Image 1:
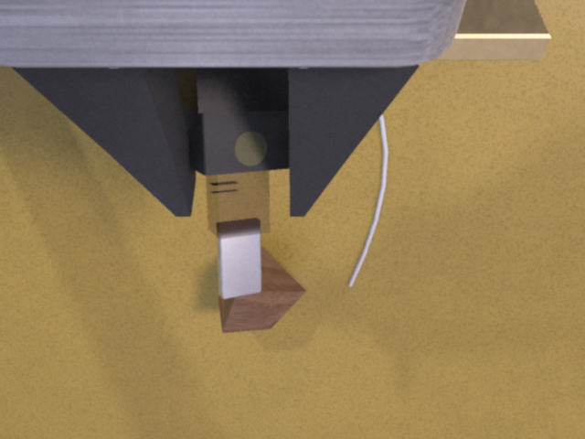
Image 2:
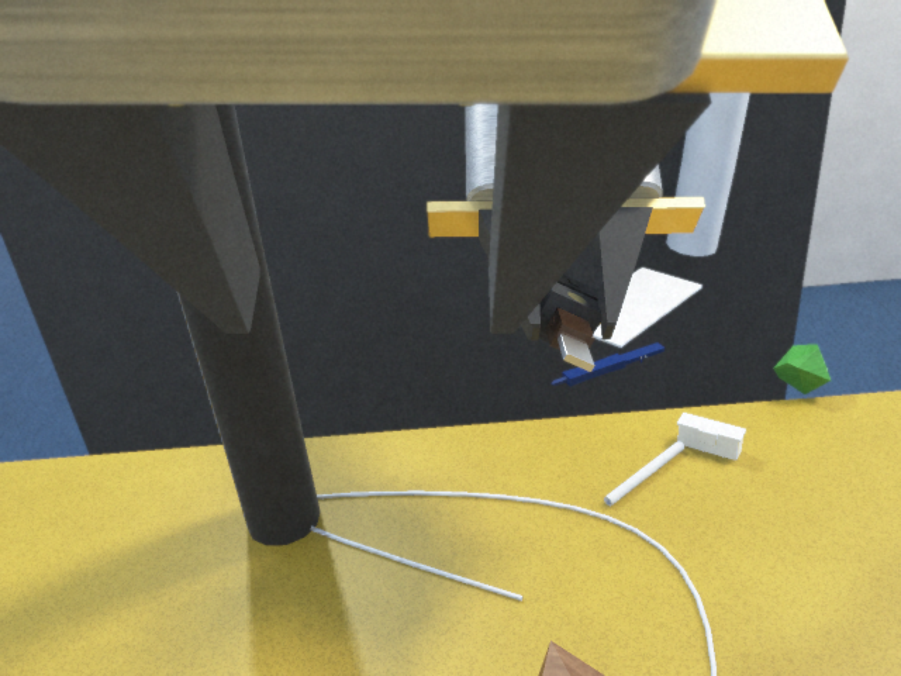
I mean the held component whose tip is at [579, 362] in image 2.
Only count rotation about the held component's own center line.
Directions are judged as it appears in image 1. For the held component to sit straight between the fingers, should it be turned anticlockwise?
No
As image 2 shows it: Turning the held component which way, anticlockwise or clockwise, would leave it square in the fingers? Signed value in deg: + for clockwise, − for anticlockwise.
-26
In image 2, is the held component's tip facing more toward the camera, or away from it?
Toward
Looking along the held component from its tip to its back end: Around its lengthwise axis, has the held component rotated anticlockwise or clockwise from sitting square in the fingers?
Clockwise
